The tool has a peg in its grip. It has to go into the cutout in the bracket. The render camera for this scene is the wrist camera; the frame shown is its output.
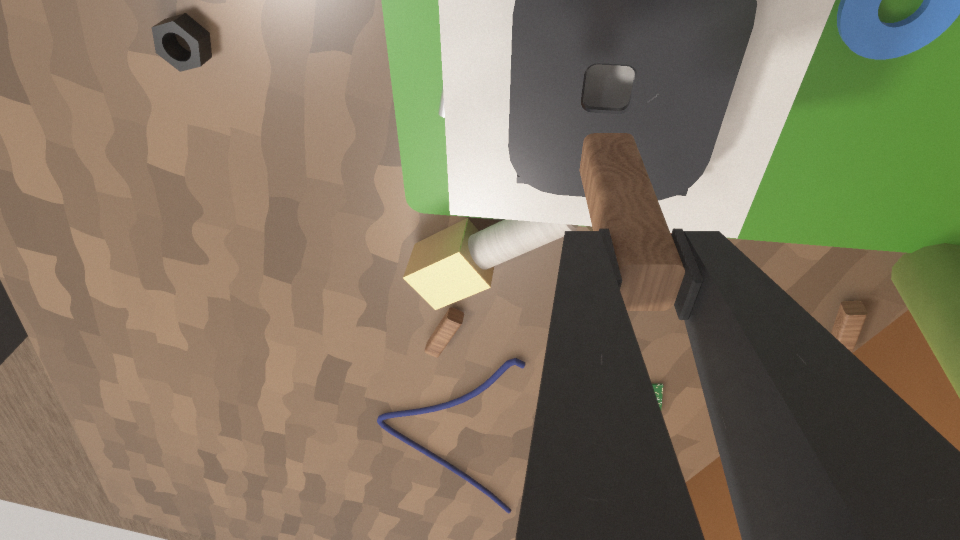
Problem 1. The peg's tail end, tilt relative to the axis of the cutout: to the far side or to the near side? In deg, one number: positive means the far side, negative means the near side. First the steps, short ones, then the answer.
Tip at (606, 155)
50 mm back along its center line: (644, 283)
If it were straight, that would be at (612, 281)
The difference has a component of 4.6 px to the far side
At about 3.44 px/mm, that's 4.6 / 3.44 = 1.3 mm
Its tail end leans asin(1.3 / 50) = 1° that way, so its tip points to the near side
Answer: 1
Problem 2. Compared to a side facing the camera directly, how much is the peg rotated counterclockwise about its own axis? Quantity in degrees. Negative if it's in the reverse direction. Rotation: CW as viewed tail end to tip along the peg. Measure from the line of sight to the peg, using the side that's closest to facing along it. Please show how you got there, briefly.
Across its tip, its midline runs from (581, 155) to (631, 155)
Square to the camera, that would run from (582, 163) to (630, 147)
So it's rolled about 23° clockwise
Answer: -23
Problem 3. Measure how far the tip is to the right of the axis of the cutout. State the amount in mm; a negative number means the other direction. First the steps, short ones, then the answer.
Tip at (606, 155), cutout at (608, 89)
Gap along the axis ≈ 41.9 mm
Pushed straight in, it lands at (602, 88)
Its miss has a component of 5.5 px left
Scale that way ≈ 3.13 px/mm
Offset = 5.5 / 3.13 = 1.8 mm
Answer: -1.8
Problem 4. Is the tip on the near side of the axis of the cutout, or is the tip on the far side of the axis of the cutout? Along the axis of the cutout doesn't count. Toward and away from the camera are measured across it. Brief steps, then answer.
Tip at (606, 155), cutout at (608, 89)
Gap along the axis ≈ 41.9 mm
Pushed straight in, it lands at (602, 88)
Its miss has a component of 1.9 px to the near side
Scale that way ≈ 2.89 px/mm
Offset = 1.9 / 2.89 = 0.7 mm
Answer: near side
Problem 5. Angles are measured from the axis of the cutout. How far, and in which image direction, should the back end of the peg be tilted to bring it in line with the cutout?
7° to the left
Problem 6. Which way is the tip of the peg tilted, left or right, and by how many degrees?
Left, 7 degrees
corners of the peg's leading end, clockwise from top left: (584, 133), (635, 133), (626, 176), (578, 176)
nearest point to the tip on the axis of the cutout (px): (612, 156)
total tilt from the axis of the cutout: 8°
